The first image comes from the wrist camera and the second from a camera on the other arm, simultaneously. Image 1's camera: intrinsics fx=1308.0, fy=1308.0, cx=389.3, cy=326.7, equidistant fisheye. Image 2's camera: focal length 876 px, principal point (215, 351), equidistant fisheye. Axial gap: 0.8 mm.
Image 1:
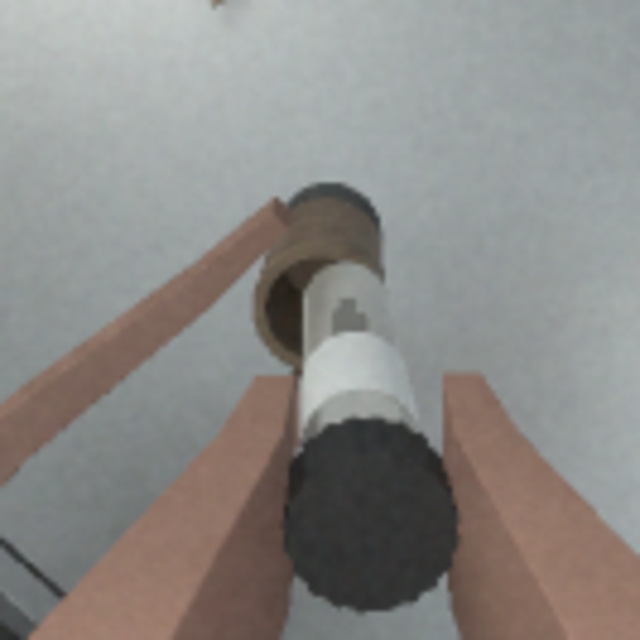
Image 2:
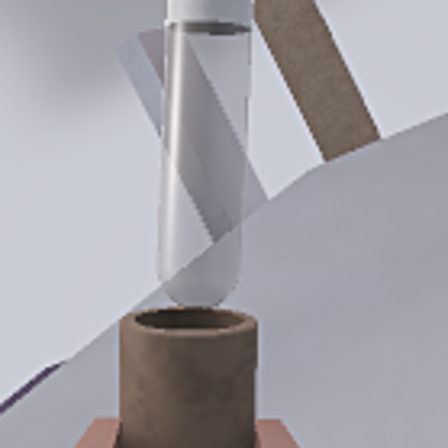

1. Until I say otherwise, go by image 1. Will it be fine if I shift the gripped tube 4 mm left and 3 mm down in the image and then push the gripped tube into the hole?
No. Tilt the gripped tube's tail end 2.5° left, pivoting on its tip. Then make that move, and push it straight in.
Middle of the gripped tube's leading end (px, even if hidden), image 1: (345, 295)
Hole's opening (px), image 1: (318, 309)
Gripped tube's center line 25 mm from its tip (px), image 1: (349, 338)
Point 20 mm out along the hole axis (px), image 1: (313, 344)
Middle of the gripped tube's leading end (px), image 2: (196, 308)
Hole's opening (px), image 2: (188, 319)
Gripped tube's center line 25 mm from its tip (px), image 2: (203, 155)
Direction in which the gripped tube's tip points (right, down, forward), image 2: [-0.05, 0.98, 0.21]
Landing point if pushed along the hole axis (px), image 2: (196, 313)
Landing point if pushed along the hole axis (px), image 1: (345, 294)

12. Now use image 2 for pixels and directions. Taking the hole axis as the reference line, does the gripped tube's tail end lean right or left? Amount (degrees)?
1.7° right
